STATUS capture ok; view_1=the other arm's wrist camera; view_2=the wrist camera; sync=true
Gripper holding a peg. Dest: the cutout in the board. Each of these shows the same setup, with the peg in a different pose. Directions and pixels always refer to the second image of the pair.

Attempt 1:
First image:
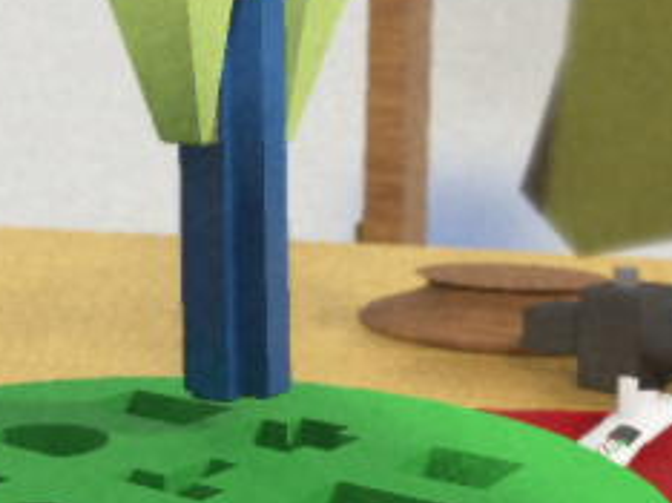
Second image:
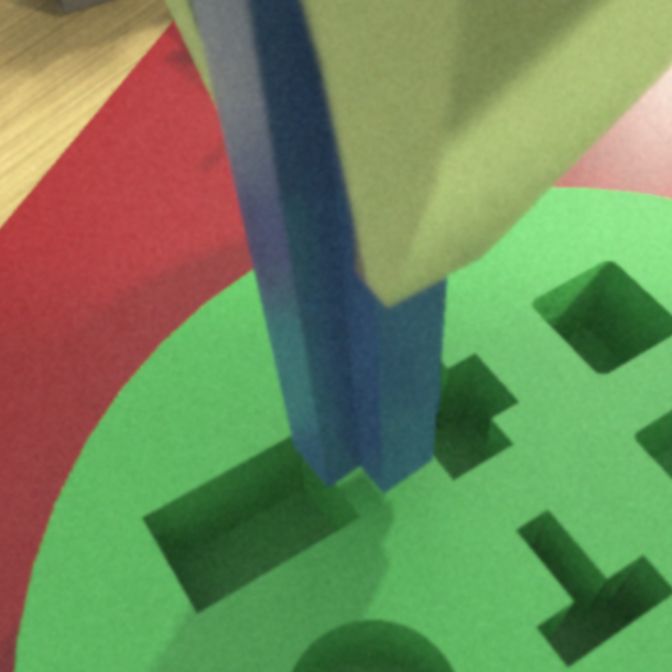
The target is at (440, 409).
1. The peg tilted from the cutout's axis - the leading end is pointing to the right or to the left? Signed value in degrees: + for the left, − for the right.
-3
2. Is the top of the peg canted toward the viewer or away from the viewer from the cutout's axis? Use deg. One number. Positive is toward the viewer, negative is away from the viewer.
2
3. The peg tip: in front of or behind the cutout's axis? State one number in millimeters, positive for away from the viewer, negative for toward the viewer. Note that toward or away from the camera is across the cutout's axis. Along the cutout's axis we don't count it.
-8.2
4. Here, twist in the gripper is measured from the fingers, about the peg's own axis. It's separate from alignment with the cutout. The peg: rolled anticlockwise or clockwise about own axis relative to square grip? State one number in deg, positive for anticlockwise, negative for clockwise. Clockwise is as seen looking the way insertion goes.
4
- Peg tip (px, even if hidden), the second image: (366, 432)

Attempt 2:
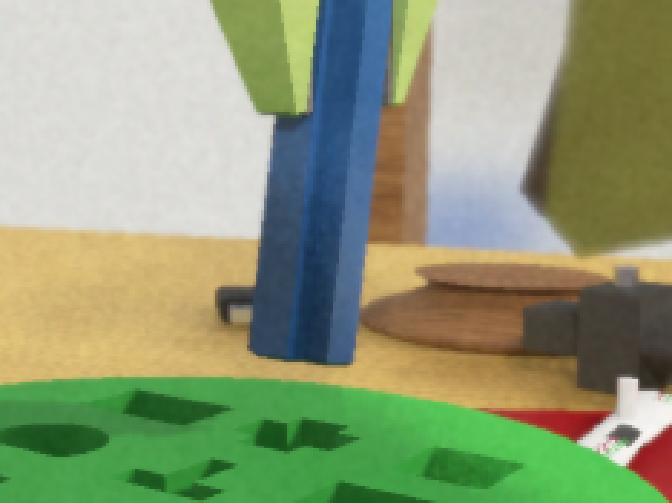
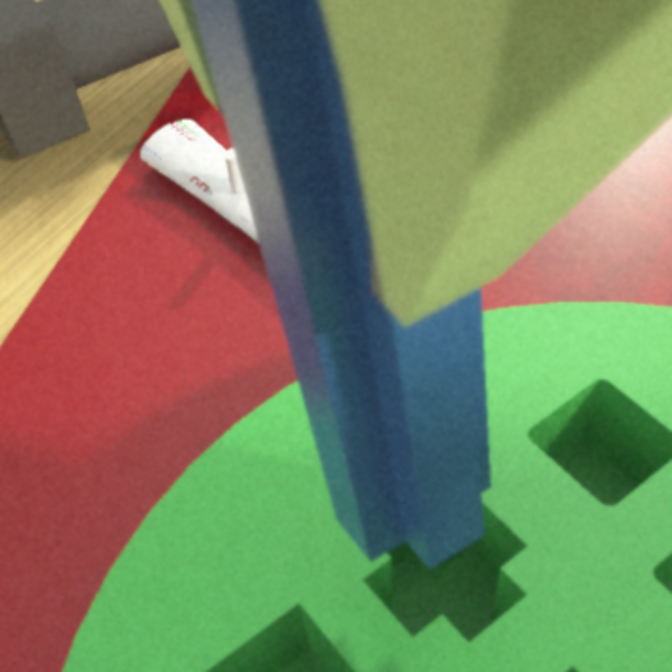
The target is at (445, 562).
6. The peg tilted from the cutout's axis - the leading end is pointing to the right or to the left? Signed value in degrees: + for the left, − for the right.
-7
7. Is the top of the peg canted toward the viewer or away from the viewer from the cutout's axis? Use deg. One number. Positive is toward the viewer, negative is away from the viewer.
-7
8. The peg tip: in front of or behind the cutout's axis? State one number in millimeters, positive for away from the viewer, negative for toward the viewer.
1.5
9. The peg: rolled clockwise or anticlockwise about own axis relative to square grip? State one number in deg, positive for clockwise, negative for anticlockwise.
0
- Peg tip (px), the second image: (414, 507)

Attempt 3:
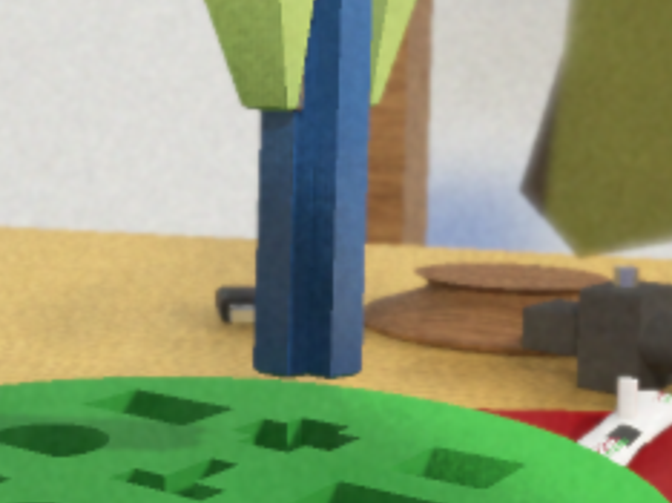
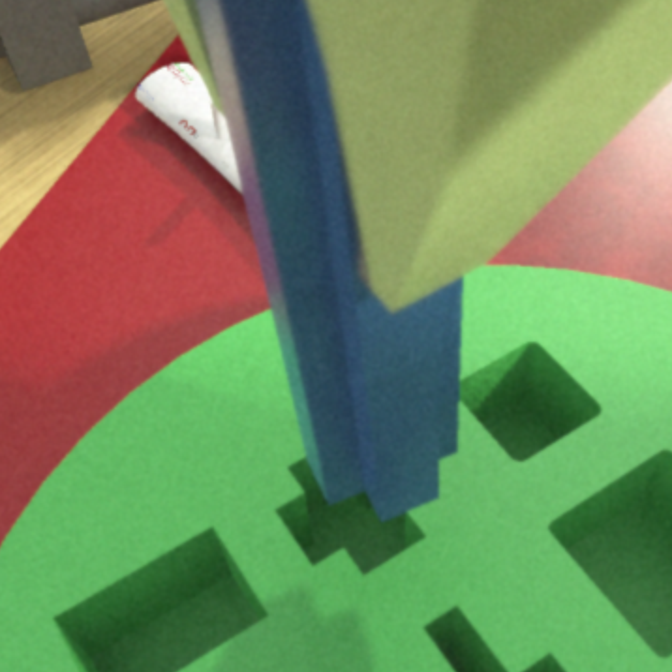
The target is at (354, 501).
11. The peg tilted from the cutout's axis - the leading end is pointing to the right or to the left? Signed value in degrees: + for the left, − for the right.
-3
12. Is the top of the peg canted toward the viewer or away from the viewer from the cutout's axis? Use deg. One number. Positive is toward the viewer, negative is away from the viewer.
-2
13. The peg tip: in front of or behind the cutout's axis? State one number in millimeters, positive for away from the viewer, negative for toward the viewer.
-0.1
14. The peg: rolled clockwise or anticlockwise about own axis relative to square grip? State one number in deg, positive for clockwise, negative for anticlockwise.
10
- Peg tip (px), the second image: (381, 458)

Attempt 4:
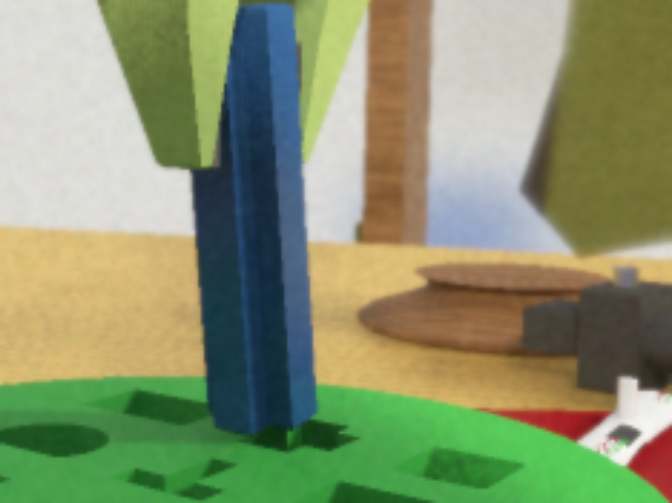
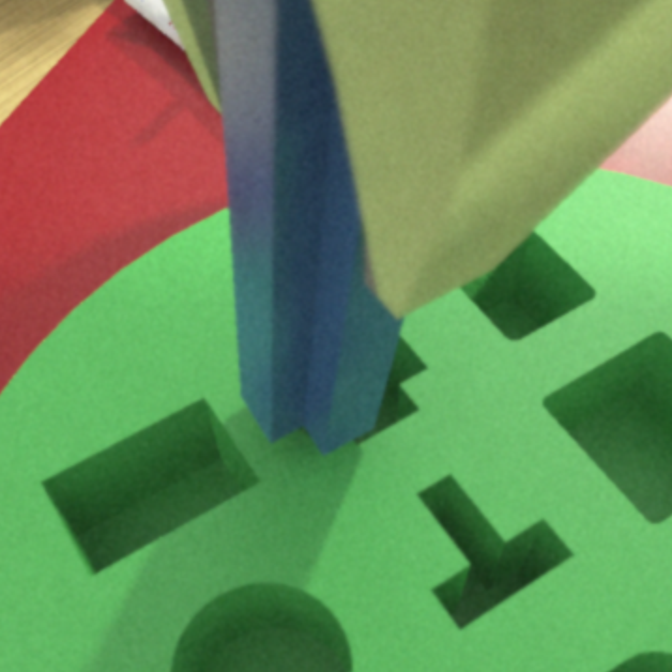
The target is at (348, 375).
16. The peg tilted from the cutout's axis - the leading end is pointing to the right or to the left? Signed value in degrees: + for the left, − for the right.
5
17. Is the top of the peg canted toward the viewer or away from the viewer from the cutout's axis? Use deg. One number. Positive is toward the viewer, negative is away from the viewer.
8
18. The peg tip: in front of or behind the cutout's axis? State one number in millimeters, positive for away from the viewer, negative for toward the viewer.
-4.1
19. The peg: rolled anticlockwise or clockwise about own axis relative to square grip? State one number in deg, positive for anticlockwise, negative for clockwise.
0
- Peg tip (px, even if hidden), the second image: (312, 391)

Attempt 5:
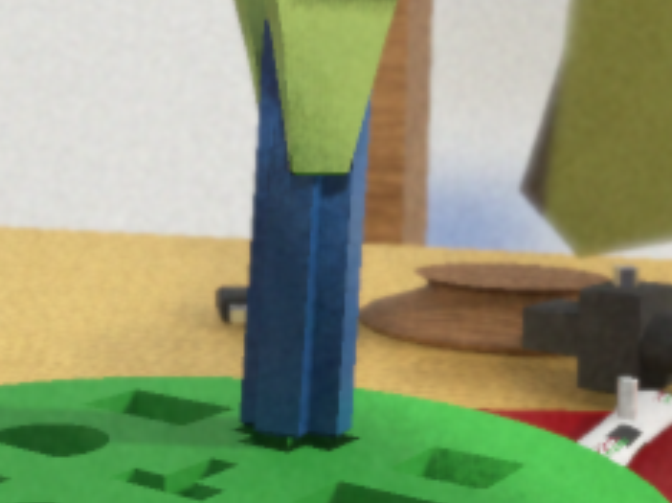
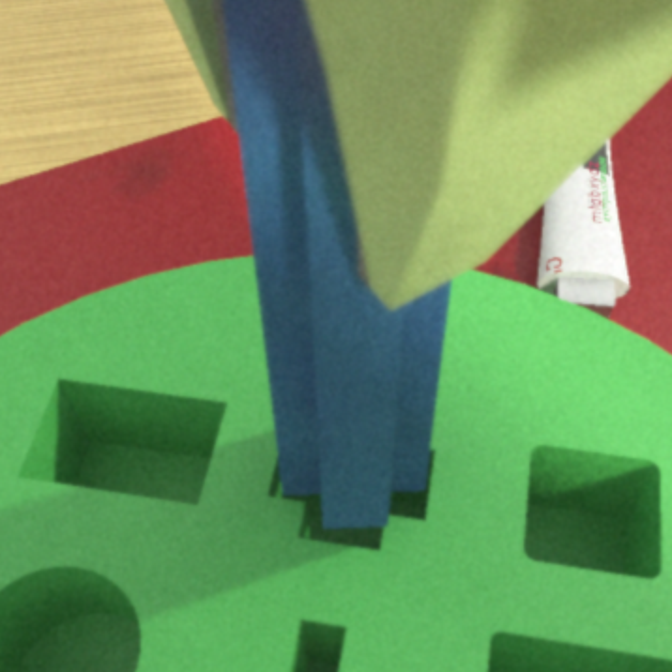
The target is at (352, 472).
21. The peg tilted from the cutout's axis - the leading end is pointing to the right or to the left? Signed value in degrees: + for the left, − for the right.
0
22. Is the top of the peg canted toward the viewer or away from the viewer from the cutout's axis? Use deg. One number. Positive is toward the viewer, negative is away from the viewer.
-5
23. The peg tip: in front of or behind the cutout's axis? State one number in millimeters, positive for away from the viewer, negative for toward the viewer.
0.0
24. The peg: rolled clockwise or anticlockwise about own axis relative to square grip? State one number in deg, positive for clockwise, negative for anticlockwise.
31
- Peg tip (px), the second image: (352, 469)
